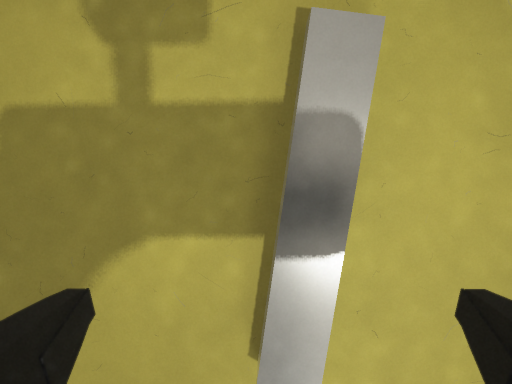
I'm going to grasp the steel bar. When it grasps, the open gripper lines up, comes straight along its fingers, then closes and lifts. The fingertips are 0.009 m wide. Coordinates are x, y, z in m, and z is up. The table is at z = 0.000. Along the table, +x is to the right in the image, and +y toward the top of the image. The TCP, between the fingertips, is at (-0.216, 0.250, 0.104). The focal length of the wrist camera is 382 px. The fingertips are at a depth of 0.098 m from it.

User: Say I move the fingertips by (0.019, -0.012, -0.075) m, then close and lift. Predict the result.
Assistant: The fingers miss it, and close on air.
